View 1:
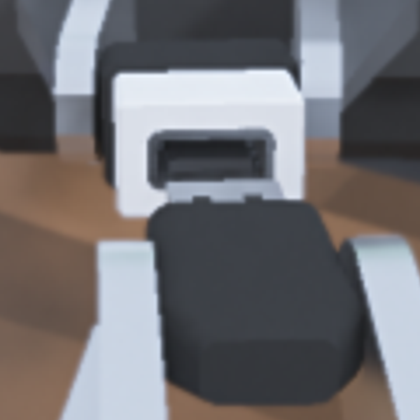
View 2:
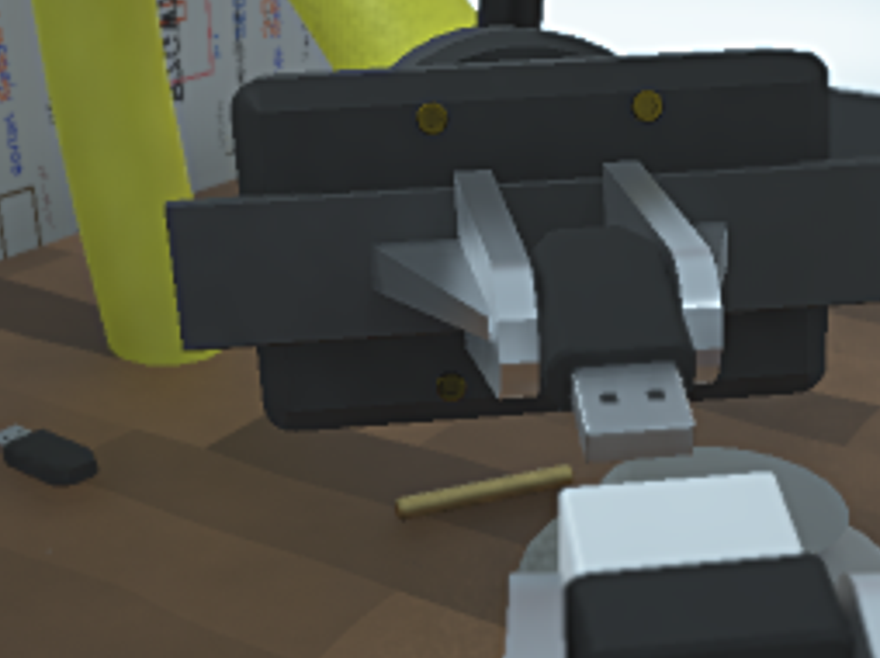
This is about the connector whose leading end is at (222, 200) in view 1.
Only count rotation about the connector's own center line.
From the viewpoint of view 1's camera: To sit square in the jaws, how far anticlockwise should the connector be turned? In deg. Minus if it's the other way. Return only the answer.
0
